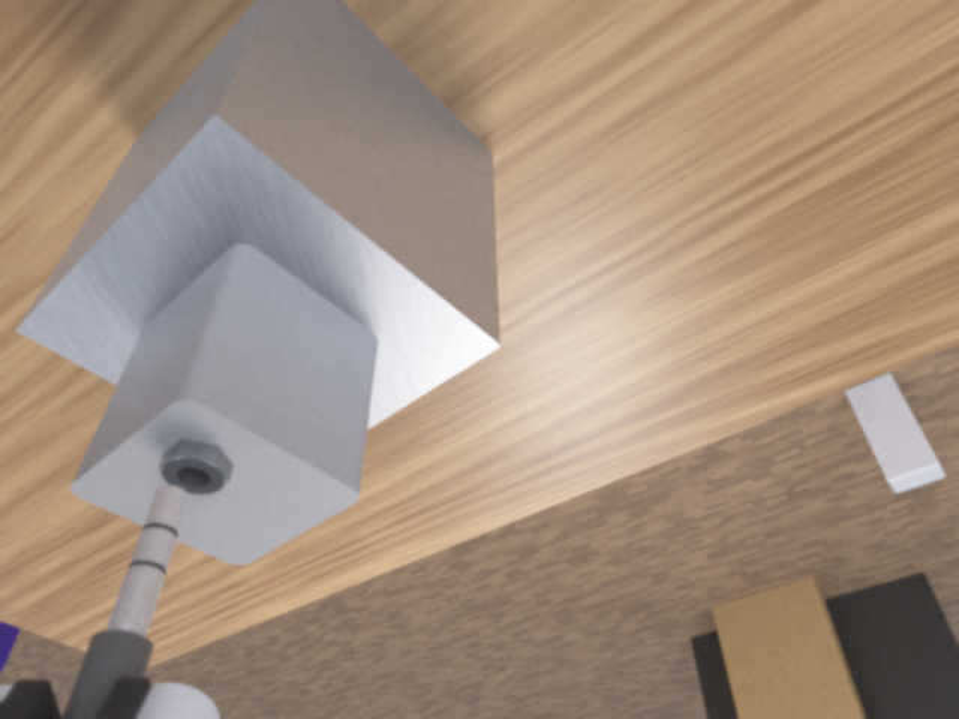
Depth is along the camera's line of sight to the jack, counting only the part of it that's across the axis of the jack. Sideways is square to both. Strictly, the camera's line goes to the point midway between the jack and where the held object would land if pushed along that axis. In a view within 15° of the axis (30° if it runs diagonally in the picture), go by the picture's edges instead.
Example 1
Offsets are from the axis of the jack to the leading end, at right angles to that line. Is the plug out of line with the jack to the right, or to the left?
left

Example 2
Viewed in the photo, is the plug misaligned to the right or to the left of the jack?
Left

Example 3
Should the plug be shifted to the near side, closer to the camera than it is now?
No

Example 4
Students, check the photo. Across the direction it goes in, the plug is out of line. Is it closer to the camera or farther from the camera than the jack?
Closer
